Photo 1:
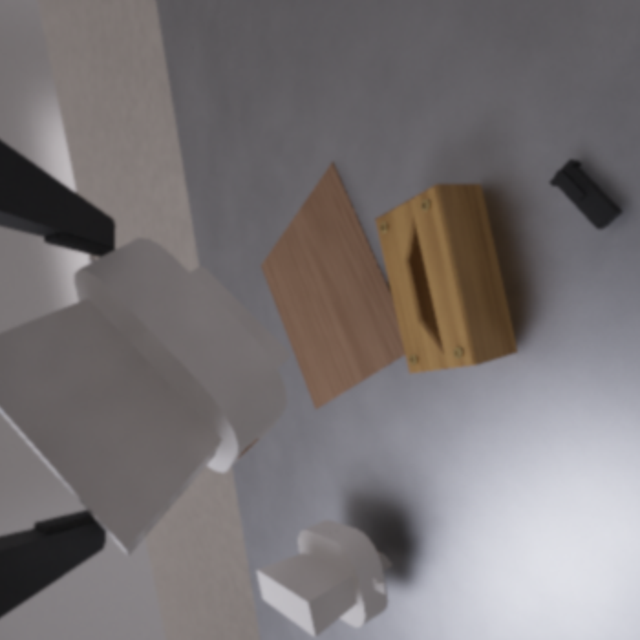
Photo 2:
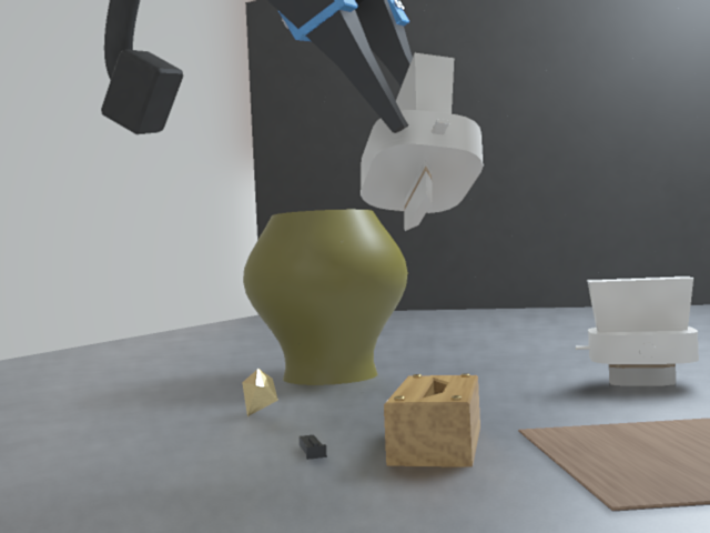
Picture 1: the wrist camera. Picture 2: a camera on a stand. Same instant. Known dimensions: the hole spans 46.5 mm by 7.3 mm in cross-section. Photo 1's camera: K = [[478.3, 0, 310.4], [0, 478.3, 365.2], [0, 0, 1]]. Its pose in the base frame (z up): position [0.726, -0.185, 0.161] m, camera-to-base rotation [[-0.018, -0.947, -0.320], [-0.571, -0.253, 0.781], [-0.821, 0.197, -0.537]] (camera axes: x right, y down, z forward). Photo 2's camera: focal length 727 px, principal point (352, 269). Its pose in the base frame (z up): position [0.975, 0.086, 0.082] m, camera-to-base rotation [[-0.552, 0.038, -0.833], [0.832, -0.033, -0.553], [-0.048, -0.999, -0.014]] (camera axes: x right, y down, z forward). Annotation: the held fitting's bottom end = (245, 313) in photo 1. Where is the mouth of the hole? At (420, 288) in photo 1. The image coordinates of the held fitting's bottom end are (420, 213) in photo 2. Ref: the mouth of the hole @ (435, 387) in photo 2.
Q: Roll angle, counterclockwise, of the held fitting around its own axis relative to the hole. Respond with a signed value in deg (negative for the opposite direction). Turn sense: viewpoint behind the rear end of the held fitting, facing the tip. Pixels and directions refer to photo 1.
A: 23
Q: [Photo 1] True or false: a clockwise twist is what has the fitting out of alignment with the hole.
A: False
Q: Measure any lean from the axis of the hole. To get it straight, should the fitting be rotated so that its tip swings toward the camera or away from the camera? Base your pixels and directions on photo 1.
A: Toward the camera
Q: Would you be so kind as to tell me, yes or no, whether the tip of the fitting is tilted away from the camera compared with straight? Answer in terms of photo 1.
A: Yes
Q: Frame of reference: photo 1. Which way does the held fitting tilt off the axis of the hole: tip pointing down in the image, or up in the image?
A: up
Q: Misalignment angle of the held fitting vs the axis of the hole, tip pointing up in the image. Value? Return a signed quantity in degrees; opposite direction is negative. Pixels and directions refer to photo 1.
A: 23
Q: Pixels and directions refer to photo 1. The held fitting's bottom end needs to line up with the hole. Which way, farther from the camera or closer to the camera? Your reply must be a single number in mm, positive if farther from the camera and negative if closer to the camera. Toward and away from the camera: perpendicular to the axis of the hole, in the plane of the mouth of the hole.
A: 3
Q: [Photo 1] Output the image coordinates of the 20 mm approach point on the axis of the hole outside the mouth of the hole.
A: (380, 294)
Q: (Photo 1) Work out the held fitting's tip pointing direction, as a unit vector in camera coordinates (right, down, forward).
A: [0.65, -0.57, 0.50]
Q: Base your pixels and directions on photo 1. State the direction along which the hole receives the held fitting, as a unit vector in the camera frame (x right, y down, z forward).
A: [0.82, -0.20, 0.54]
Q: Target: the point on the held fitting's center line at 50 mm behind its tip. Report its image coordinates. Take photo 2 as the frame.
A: (418, 116)
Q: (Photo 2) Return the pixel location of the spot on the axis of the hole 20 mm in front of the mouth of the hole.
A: (433, 341)
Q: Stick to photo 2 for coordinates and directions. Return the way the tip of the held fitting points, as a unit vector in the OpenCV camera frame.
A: [-0.02, 0.92, -0.39]
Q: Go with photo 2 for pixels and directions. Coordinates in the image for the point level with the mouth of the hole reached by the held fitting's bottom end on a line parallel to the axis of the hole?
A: (428, 387)
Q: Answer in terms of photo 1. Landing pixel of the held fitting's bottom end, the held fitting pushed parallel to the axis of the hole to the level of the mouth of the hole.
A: (426, 285)
